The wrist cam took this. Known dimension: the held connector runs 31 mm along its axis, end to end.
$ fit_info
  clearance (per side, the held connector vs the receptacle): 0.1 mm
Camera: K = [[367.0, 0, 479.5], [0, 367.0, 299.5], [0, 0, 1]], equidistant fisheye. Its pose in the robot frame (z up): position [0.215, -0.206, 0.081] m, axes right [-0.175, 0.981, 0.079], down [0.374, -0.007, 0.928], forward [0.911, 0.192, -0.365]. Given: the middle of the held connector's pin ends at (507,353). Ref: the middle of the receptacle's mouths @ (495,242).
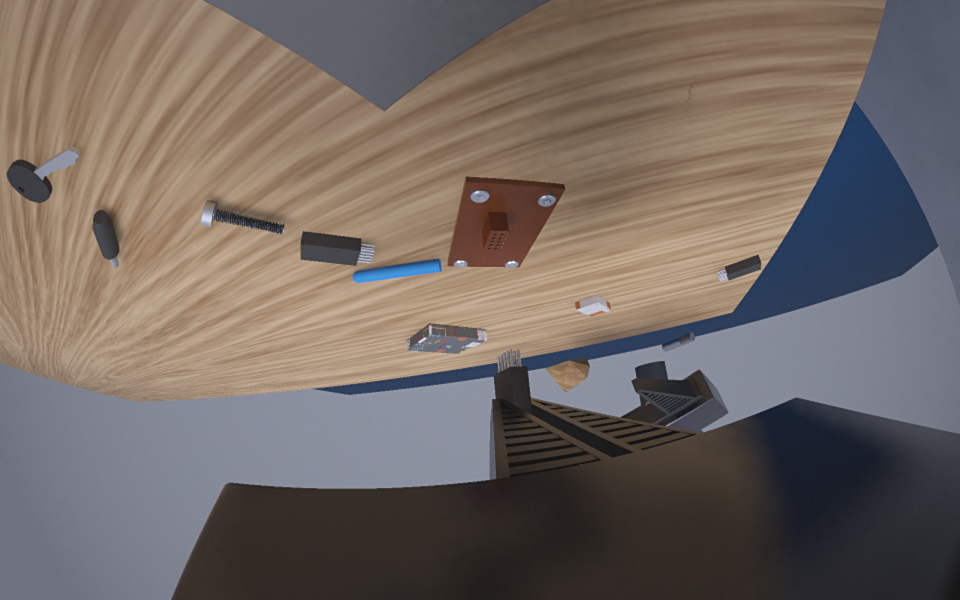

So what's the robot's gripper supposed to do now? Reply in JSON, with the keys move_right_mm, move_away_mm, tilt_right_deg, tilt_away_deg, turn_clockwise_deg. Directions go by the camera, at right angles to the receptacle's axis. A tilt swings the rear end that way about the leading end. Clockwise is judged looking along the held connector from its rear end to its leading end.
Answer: {"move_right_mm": -0.1, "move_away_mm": 0.0, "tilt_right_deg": 0, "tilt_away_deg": 0, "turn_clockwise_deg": -10}
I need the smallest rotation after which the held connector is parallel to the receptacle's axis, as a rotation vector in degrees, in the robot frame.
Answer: [0, 0, 0]
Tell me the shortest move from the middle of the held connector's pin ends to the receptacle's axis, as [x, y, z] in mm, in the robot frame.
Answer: [0.0, -0.1, 0.0]
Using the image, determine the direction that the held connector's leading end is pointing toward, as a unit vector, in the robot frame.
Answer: [0.00, 0.00, -1.00]
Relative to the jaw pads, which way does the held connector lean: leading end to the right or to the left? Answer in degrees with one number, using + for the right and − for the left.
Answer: 0.0
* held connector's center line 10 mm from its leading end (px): (510,382)
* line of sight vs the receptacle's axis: 59.8°
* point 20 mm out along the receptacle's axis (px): (501,291)
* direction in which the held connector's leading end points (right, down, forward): [-0.08, -0.93, 0.37]
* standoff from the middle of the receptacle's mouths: 42.3 mm
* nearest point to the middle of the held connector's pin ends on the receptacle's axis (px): (507,353)
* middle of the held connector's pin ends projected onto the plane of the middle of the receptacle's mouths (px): (495,242)
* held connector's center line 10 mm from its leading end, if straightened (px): (510,382)
